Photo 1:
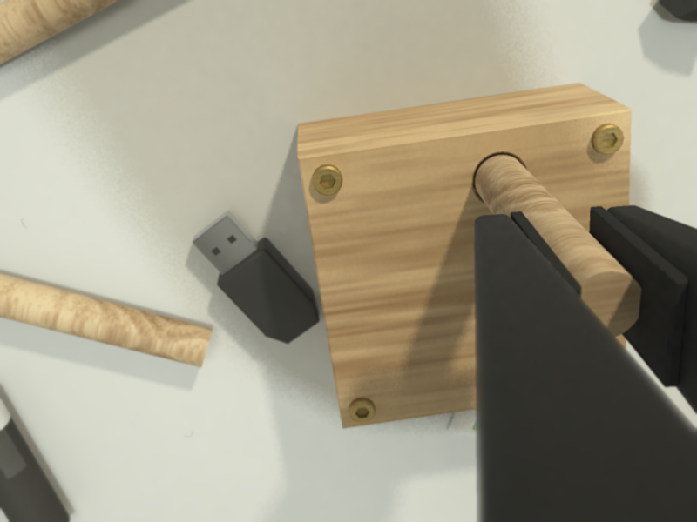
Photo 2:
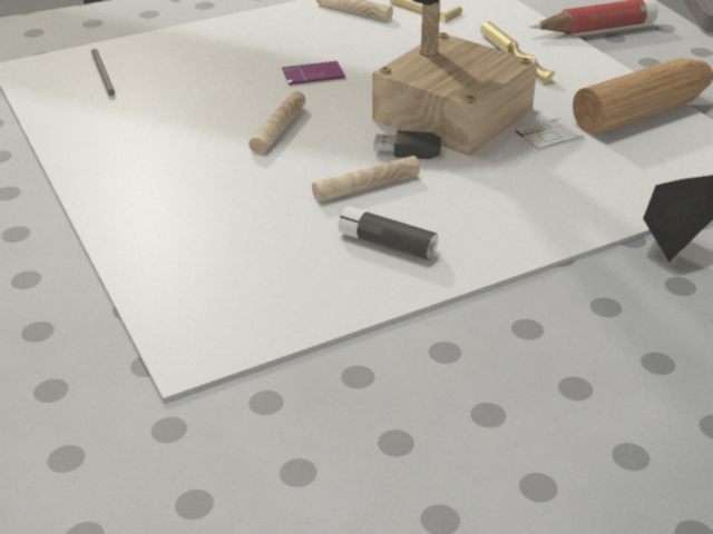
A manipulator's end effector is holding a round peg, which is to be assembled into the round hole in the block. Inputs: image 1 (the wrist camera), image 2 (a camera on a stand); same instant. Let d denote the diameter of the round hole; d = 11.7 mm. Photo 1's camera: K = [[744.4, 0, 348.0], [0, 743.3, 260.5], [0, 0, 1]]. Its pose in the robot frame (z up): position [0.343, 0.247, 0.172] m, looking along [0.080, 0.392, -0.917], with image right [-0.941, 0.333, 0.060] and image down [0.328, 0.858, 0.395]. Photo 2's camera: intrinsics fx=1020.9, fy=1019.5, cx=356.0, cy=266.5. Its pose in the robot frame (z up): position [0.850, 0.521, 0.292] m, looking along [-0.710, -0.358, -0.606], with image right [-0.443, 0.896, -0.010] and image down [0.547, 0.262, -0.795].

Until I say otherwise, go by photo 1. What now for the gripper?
It's lined up and straight, so slide it straight in.
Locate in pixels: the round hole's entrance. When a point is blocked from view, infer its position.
(499,179)
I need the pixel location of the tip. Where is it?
(500,179)
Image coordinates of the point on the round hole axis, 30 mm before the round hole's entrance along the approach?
(541,228)
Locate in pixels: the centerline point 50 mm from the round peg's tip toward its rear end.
(580,276)
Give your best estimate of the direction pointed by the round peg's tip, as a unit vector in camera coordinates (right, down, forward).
[-0.06, -0.40, 0.92]
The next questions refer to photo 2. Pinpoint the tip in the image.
(429,51)
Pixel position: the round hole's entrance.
(429,52)
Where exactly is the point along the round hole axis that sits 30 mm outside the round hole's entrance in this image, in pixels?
(431,5)
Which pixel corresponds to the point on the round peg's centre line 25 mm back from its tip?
(430,13)
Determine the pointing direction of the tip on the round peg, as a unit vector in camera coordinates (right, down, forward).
[0.01, 0.79, 0.61]
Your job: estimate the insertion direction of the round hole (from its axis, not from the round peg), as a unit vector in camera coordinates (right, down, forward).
[0.01, 0.80, 0.61]
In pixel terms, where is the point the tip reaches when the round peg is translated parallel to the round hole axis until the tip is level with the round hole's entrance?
(429,52)
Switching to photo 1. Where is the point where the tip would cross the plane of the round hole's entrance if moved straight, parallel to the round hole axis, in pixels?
(499,179)
